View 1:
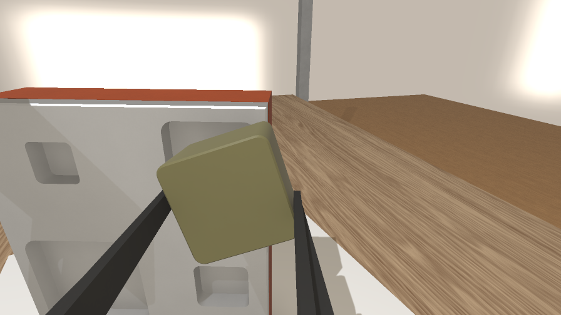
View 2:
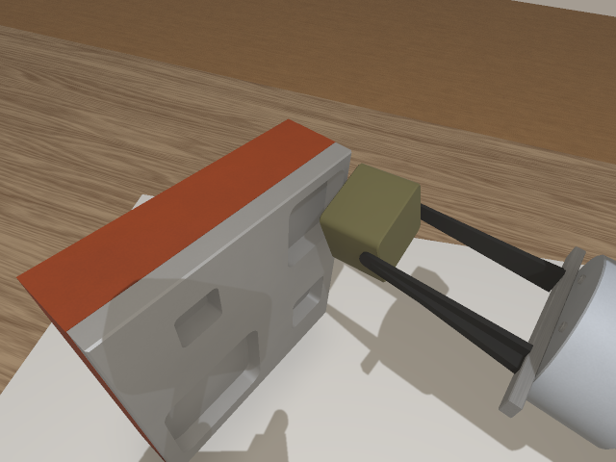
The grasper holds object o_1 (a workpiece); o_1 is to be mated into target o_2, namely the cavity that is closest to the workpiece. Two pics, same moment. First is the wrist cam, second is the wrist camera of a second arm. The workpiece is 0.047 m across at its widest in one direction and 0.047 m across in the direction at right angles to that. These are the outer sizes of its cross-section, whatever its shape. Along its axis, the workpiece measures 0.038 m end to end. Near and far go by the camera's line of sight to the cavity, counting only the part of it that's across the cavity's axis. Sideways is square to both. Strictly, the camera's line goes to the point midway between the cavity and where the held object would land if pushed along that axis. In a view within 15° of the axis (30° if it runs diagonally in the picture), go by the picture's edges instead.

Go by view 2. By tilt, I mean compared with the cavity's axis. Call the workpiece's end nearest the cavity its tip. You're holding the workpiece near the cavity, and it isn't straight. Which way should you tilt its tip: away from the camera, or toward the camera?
toward
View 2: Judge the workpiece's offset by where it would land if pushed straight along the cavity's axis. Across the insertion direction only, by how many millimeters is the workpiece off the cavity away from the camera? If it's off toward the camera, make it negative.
+12 mm
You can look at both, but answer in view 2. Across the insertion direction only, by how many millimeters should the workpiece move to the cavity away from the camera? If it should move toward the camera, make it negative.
-12 mm
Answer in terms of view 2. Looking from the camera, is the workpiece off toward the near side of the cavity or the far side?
Far side
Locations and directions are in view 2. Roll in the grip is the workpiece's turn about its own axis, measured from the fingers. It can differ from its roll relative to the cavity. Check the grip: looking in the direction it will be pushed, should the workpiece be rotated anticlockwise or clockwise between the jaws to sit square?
It should be rotated clockwise between the jaws.
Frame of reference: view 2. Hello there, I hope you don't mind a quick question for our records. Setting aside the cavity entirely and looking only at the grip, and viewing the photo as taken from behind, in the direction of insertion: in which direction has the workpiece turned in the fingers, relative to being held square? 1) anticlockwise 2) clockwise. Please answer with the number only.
1
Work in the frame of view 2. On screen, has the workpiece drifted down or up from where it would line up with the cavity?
Up
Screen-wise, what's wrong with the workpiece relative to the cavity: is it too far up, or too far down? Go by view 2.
It's too far up on the screen.
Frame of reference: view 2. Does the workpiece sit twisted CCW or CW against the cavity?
It sits twisted 18.5° CCW.
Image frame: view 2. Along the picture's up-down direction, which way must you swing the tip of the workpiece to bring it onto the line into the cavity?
Upward
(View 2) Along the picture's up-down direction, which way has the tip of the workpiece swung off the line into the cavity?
Downward
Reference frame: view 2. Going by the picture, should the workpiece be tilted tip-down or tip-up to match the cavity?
tip-up
